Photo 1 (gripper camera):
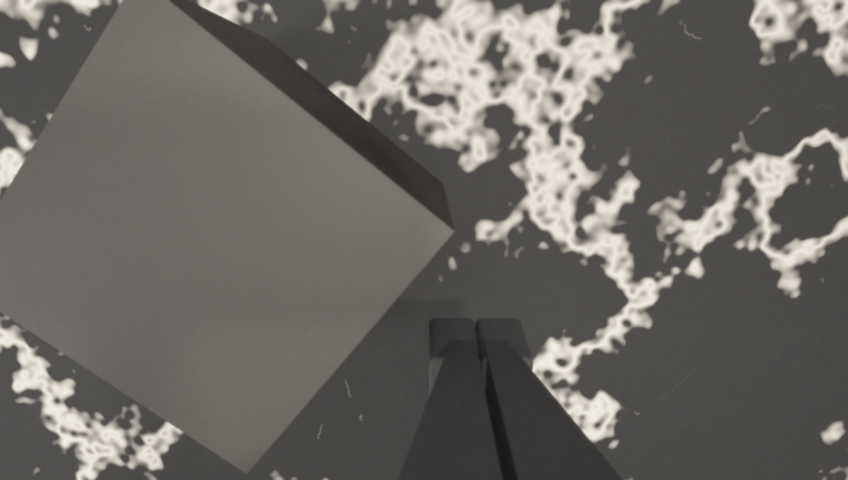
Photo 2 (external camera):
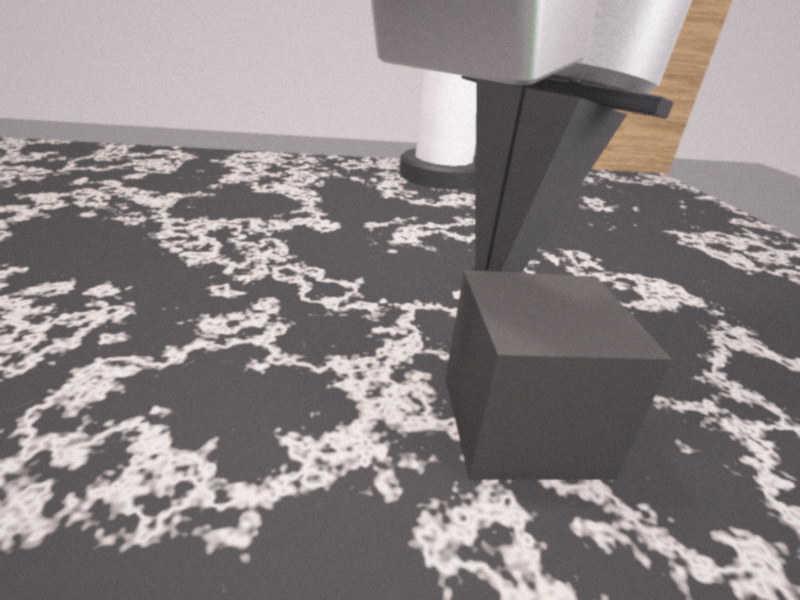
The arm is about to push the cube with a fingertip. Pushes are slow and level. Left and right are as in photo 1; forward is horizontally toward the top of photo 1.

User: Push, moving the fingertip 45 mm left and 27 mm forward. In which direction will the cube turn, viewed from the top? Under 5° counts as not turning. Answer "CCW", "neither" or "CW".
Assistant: neither
